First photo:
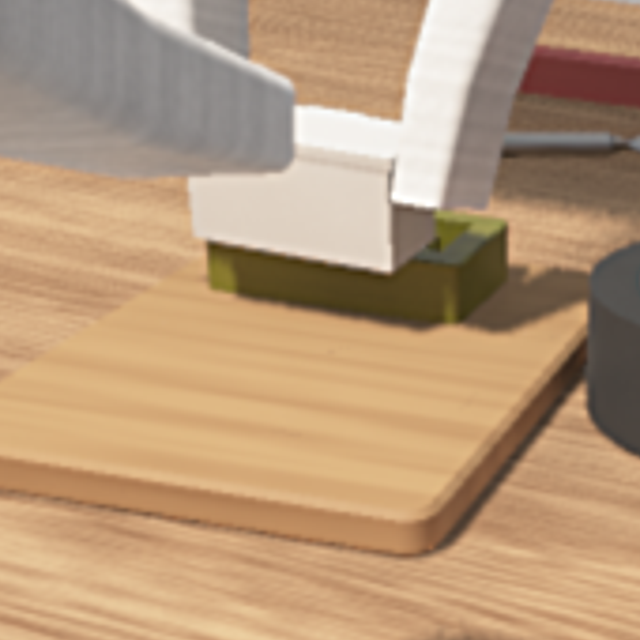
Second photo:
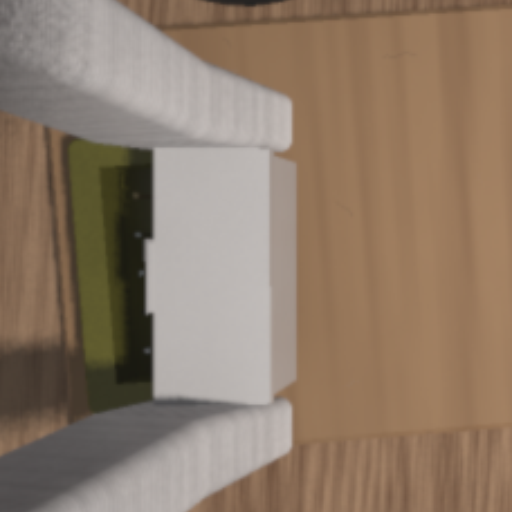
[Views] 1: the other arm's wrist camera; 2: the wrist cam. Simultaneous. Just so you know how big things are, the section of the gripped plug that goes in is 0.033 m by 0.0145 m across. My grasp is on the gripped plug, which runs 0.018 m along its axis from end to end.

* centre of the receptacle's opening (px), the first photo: (360, 223)
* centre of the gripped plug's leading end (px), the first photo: (316, 239)
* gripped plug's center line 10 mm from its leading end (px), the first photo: (312, 178)
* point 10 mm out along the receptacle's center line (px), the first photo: (358, 164)
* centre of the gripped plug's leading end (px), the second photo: (248, 271)
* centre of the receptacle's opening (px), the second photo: (157, 272)
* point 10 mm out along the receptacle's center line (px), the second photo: (128, 275)
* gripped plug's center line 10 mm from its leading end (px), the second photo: (229, 274)
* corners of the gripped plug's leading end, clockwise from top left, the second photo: (198, 162), (297, 163), (297, 379), (198, 380)
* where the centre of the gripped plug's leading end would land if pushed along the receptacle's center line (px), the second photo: (251, 270)
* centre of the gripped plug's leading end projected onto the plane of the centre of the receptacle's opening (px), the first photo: (316, 250)
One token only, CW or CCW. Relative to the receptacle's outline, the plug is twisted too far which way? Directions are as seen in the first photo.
CW
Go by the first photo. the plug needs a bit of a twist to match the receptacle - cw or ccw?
ccw
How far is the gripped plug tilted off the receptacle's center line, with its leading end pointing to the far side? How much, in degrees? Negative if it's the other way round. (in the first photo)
3
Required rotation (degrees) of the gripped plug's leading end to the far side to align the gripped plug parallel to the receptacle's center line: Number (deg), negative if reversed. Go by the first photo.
-3
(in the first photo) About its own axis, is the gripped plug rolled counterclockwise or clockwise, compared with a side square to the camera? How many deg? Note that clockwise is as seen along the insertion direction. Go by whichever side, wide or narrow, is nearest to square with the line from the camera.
31° clockwise
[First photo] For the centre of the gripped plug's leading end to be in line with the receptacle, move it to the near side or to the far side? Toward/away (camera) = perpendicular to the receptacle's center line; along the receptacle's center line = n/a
far side
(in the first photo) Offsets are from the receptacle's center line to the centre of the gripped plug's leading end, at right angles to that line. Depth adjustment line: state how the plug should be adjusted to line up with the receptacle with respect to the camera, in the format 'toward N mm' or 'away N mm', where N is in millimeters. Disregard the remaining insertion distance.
away 12.4 mm
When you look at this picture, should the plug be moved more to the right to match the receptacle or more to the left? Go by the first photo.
right
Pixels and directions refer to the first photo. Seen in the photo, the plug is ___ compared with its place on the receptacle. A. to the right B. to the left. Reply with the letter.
B
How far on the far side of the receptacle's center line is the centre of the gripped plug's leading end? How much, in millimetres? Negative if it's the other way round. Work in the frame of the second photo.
-14.1
